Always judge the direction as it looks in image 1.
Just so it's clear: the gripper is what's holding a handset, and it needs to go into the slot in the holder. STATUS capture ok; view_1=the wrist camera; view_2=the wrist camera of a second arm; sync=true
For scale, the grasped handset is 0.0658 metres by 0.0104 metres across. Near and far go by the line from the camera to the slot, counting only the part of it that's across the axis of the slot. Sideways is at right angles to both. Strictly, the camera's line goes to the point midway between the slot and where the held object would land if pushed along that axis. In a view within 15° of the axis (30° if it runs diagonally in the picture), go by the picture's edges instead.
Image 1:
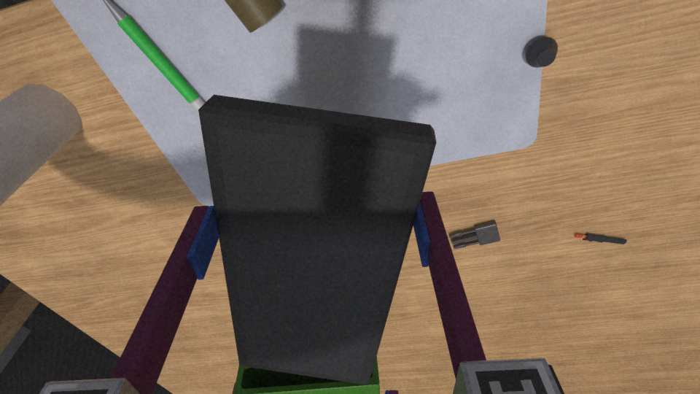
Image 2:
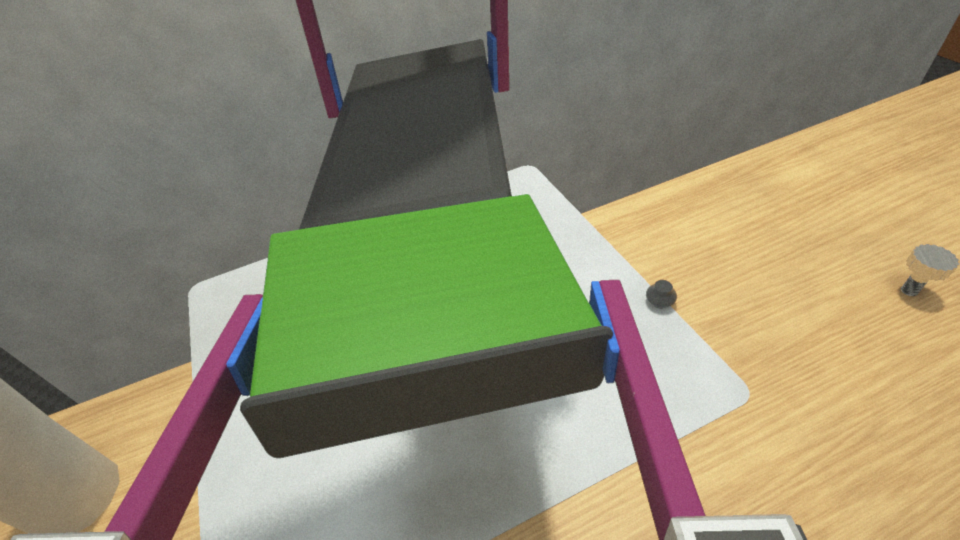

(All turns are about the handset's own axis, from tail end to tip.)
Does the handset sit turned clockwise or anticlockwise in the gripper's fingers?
clockwise
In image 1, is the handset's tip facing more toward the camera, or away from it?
away
